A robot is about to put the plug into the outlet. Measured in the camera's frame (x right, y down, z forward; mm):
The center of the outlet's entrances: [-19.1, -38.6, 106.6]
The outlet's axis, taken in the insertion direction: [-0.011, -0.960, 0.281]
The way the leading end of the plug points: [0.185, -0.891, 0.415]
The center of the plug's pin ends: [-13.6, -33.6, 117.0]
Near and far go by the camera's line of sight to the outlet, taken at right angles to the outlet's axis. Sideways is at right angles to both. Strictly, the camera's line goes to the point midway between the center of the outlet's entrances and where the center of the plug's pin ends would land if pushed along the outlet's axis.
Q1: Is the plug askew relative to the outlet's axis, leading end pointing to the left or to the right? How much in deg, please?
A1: 12 deg right

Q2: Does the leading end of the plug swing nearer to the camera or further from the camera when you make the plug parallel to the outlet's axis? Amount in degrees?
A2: 7 deg nearer

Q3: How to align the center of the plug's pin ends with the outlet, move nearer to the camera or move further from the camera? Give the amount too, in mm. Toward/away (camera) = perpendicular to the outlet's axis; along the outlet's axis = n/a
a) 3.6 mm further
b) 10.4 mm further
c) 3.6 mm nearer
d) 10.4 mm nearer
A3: d

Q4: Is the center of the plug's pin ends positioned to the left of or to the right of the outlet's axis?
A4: Right
